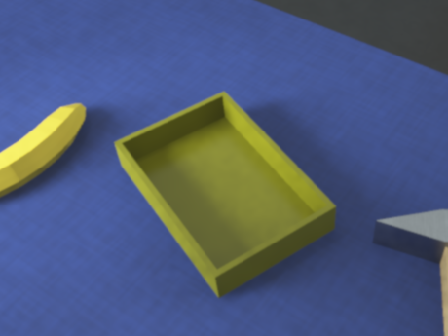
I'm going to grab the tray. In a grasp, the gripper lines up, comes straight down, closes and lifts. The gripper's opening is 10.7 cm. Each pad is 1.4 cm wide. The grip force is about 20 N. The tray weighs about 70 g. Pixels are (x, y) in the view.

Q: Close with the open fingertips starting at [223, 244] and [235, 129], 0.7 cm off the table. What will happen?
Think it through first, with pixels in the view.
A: Way in: a finger hits the tray at [238, 112].
Answer: A finger hits the tray on the way in.
